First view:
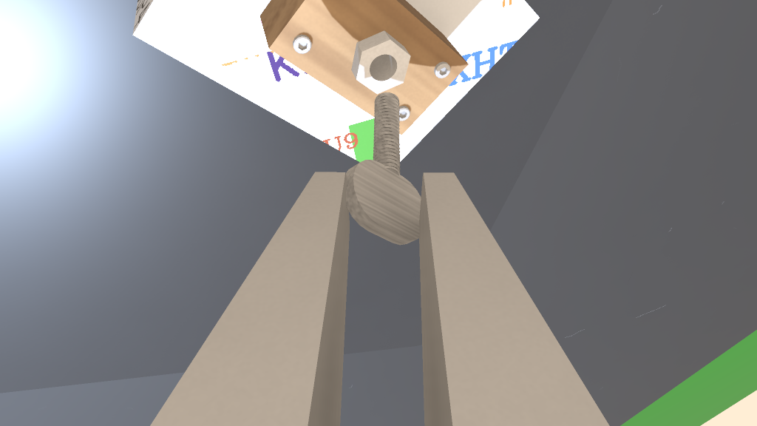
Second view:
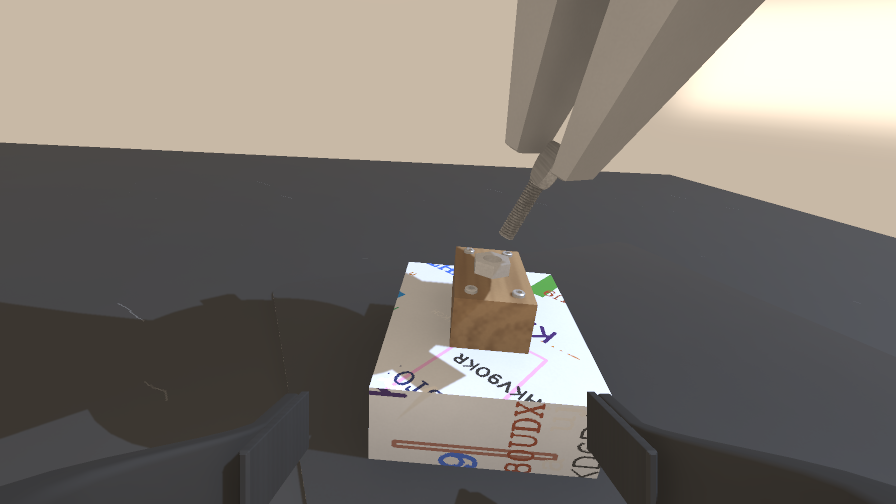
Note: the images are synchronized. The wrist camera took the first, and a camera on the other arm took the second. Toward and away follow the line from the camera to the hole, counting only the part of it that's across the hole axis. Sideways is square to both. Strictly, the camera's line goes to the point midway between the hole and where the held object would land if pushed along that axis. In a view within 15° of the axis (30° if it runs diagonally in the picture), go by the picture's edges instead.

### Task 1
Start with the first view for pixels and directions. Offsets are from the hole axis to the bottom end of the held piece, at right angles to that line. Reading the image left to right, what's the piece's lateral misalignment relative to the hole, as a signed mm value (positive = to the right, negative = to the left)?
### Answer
-3 mm
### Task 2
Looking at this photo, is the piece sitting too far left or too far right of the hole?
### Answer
It's sitting too far left.
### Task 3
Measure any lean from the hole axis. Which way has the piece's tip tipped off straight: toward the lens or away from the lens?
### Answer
Toward the lens, by 5°.
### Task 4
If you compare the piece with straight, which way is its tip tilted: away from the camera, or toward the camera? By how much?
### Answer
Toward the camera, 5 degrees
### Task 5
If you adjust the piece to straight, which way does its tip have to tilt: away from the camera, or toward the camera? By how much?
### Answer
Away from the camera, 5 degrees
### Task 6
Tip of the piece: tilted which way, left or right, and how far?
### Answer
21° to the right
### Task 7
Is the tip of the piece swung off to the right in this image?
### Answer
Yes.
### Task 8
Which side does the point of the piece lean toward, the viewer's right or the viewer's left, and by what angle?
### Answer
The viewer's right, 21°
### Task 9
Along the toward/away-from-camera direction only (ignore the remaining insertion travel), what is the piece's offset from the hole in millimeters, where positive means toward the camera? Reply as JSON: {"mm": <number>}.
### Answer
{"mm": -2}
